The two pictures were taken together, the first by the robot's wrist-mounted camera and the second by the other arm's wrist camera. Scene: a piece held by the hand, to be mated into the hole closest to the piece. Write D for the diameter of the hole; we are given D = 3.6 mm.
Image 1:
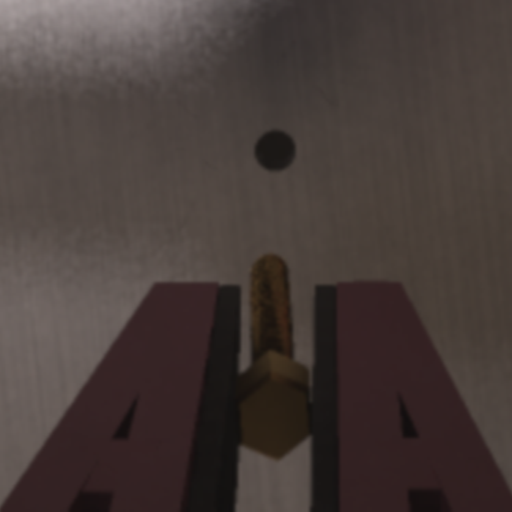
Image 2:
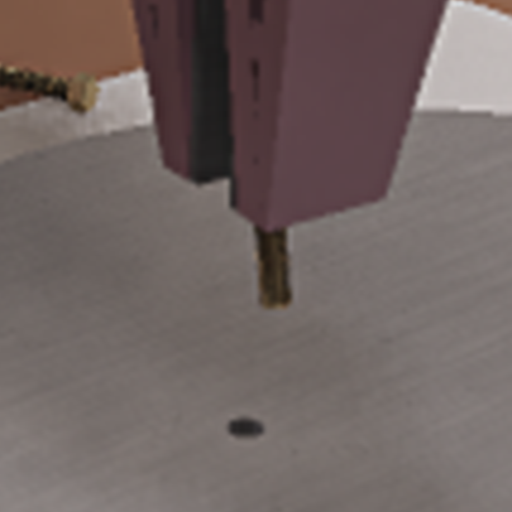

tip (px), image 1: (269, 273)
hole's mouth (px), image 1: (275, 150)
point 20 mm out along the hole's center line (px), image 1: (262, 301)
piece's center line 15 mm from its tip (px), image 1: (273, 399)
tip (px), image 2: (276, 303)
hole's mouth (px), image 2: (245, 428)
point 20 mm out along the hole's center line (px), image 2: (253, 231)
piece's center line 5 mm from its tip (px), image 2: (272, 253)
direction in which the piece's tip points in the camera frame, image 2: [0.11, 0.91, 0.39]
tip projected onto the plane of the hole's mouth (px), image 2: (271, 419)
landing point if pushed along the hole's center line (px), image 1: (276, 185)
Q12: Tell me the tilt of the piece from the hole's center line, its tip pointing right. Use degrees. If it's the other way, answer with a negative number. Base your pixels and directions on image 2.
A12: +6
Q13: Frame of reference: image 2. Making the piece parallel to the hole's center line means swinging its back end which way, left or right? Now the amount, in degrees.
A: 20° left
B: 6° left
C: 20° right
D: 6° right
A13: D
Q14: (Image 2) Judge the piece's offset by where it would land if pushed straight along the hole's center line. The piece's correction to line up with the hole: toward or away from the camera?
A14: Toward
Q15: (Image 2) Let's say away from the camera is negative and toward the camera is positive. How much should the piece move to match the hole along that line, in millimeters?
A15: +1.9 mm
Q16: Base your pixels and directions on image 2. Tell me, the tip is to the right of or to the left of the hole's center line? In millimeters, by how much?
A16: right, 2.3 mm
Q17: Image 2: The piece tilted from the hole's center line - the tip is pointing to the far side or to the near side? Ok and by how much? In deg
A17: 0°
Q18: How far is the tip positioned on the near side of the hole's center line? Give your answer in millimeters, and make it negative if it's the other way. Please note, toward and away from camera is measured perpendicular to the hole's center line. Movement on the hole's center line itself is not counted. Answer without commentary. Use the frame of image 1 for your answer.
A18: -3.0
